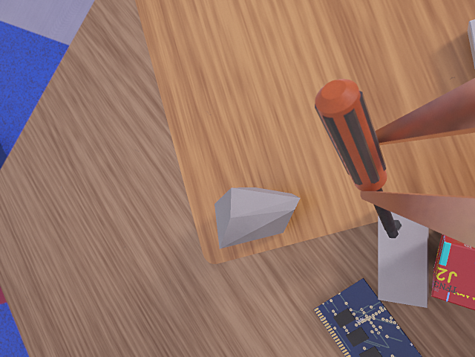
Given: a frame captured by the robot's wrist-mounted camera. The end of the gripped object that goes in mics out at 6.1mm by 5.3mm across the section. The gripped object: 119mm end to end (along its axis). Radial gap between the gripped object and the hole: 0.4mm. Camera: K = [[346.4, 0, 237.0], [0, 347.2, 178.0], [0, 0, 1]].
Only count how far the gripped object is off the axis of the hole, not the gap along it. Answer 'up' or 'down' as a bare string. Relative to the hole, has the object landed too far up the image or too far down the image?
down
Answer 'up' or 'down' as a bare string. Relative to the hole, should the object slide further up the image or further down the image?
up
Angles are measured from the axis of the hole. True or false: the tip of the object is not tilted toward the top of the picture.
True
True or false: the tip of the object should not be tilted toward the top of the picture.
False
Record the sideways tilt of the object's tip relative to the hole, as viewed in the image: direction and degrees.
Right, 2°
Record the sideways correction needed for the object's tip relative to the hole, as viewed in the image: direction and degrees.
Left, 2°
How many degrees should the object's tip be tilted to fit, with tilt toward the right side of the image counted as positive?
-2°
